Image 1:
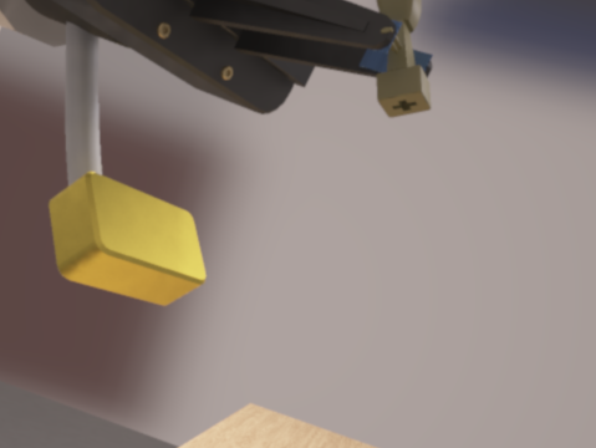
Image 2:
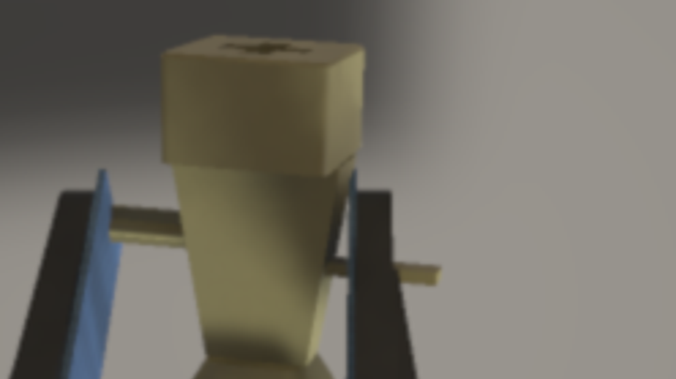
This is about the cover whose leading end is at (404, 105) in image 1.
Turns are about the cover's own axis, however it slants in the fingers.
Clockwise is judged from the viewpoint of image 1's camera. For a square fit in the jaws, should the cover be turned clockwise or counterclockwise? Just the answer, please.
Counterclockwise

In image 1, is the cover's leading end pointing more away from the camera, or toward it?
Toward

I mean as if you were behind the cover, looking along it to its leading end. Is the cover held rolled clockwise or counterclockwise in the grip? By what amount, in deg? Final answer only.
Counterclockwise, 12 deg
